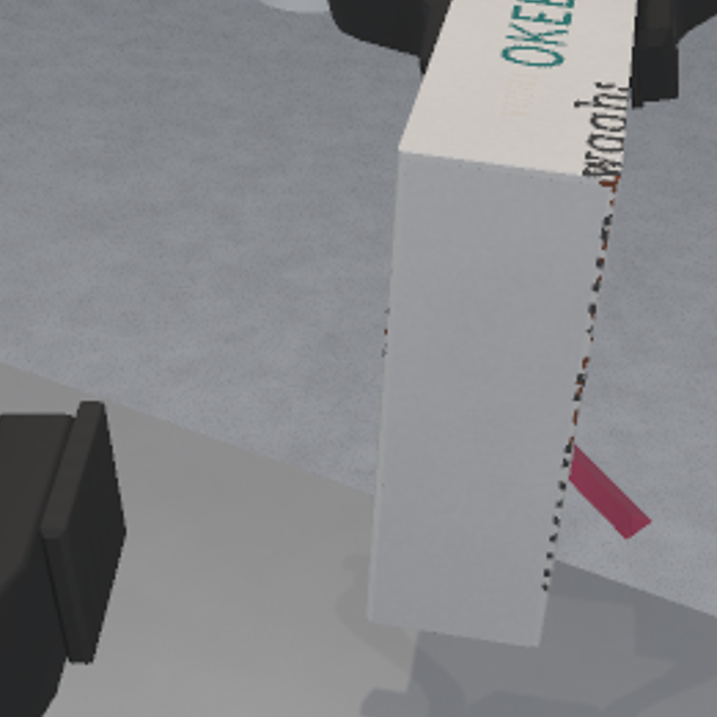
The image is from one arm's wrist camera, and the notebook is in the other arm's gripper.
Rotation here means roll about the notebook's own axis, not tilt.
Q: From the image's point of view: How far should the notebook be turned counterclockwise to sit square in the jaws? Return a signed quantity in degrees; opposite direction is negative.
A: +15
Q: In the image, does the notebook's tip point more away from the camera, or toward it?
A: toward
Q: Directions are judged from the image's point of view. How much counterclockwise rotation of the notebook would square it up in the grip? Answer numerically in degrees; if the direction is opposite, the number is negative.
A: +15
